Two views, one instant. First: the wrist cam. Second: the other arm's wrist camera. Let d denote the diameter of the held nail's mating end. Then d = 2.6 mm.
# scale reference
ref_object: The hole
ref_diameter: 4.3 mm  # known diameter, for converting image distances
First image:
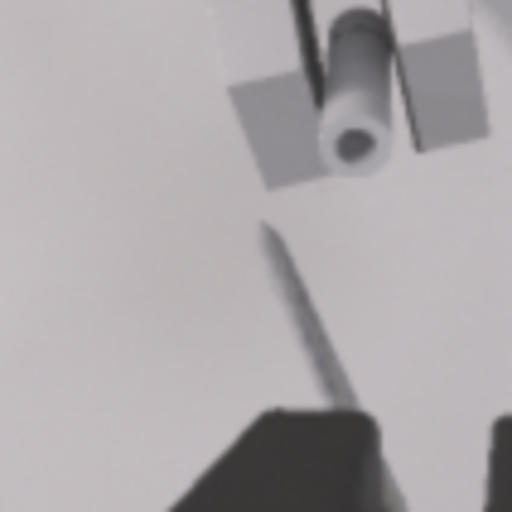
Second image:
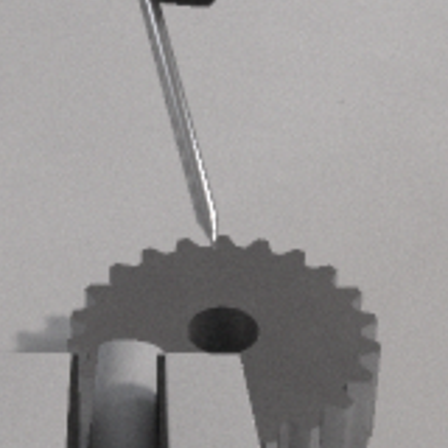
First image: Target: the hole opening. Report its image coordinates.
(355, 146)

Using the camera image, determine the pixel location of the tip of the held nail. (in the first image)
(260, 222)

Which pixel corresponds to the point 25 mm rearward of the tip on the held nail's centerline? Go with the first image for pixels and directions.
(332, 383)

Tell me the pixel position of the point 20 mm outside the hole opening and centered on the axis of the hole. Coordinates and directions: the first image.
(351, 259)

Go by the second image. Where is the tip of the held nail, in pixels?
(215, 247)

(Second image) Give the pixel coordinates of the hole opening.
(131, 352)

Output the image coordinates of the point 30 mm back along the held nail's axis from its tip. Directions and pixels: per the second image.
(160, 44)

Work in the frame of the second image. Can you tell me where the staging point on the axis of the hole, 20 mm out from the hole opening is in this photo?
(148, 195)

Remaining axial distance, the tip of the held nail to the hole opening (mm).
13 mm

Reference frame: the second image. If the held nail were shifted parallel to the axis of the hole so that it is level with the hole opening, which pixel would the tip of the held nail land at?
(207, 354)

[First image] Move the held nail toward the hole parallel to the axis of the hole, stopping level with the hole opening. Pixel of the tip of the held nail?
(270, 150)

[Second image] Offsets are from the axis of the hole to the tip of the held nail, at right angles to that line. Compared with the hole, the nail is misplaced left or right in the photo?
Right

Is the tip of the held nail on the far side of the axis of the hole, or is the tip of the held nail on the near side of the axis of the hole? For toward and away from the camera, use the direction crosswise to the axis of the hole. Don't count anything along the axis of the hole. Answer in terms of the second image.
near side

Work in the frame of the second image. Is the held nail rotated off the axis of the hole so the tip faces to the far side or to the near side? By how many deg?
near side, 2.5°

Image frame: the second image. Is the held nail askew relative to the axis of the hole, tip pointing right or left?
right

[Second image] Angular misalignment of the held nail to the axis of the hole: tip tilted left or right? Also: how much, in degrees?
right, 17.2°

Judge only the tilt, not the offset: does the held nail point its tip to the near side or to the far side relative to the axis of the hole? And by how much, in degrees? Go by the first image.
far side, 2.8°
